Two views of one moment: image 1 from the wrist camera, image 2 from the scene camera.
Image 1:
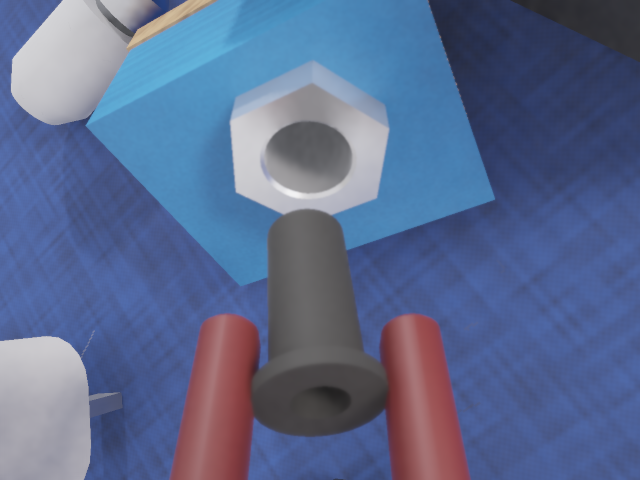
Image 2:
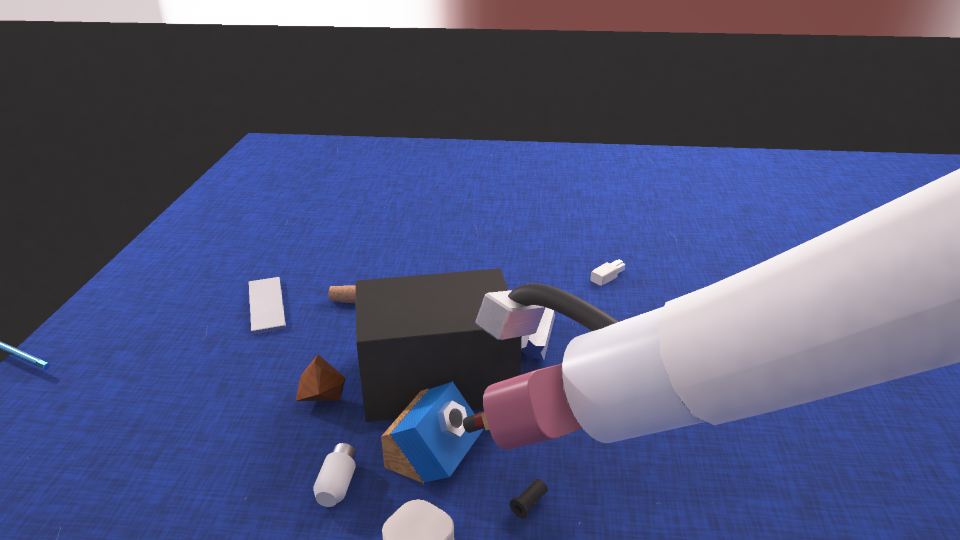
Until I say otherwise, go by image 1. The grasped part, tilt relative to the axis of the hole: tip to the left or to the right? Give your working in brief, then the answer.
Tip at (305, 238)
20 mm back along its center line: (316, 355)
If it were straight, that would be at (302, 360)
The difference has a component of 14.0 px to the right
At about 8.66 px/mm, that's 14.0 / 8.66 = 1.6 mm
Its back end leans asin(1.6 / 20) = 5° that way, so its tip points to the left
Answer: Left
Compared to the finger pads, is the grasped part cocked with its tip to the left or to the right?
Left
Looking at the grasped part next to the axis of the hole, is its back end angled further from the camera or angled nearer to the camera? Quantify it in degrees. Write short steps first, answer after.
Tip at (305, 238)
20 mm back along its center line: (316, 355)
If it were straight, that would be at (302, 360)
The difference has a component of 4.8 px nearer to the camera
At about 4.67 px/mm, that's 4.8 / 4.67 = 1.0 mm
Its back end leans asin(1.0 / 20) = 3° that way, so its tip points further from the camera
Answer: Nearer, 3°
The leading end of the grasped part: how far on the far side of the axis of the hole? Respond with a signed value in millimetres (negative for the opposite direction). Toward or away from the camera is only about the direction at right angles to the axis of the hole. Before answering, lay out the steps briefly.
Image 1: tip at (305, 238), hole at (308, 162)
Image 2: tip at (468, 425), hole at (456, 418)
Let g be the gap along the axis, d the offset away from image 1's camera, and s the offset to the right in image 1
s ≈ -0.1 mm
In image 1 it looks 10.9 mm out along the axis: 0.6 g + 0.8 d = 10.9
In image 2 it looks 6.4 mm across the axis (down is positive): 1.0 d + 0.02 s = 6.4
Solving: g = 9.6 mm, d = 6.4 mm
Answer: +6.4
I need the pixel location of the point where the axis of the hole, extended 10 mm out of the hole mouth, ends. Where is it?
(307, 206)
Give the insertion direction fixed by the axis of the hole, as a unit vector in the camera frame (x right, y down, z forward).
[0.00, -0.71, 0.70]
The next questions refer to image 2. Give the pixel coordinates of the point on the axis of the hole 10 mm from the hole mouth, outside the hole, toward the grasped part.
(466, 415)
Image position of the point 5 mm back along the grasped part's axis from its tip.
(473, 423)
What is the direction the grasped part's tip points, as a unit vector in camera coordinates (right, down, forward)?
[-0.75, 0.37, 0.54]
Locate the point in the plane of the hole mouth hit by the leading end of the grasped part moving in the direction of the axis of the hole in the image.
(458, 427)
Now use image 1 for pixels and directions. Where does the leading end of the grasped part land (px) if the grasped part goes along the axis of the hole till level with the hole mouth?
(306, 195)
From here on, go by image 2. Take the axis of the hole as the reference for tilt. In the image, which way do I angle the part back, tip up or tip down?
Tip up
